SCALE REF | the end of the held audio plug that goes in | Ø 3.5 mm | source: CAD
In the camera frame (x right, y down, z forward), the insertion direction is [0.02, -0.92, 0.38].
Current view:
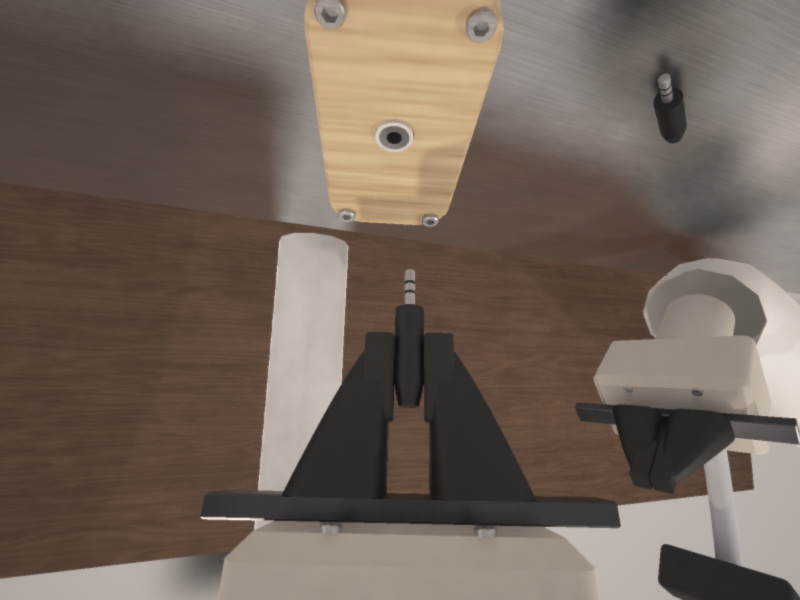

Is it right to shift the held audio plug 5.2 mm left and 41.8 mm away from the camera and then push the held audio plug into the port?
Not yet. That move goes the wrong way. Shift the held audio plug 5.2 mm left and 41.8 mm toward the camera. Then slide it straight in.
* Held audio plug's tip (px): [409, 271]
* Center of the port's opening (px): [394, 137]
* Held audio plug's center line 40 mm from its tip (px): [408, 390]
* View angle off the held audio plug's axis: 62°
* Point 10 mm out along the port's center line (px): [393, 169]
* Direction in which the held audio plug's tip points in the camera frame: [0.02, -0.91, 0.40]
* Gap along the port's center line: 16.5 mm
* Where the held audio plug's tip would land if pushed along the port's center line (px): [410, 229]
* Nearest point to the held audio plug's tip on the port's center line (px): [392, 190]
